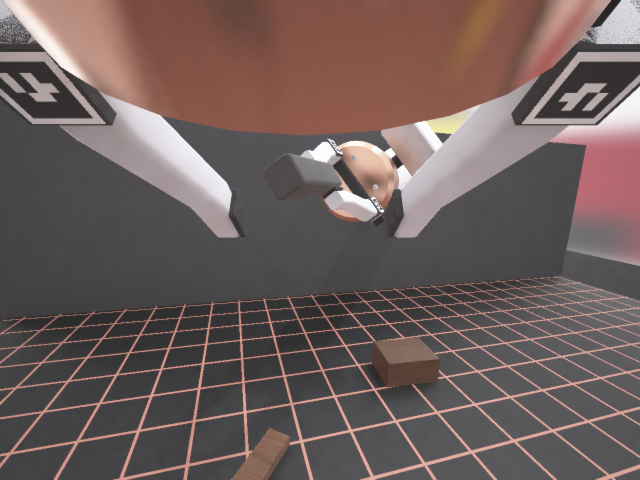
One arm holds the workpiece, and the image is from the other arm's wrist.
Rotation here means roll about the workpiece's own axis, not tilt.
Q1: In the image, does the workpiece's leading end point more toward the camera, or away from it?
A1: Toward
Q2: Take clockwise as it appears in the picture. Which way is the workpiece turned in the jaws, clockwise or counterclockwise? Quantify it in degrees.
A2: 6° clockwise
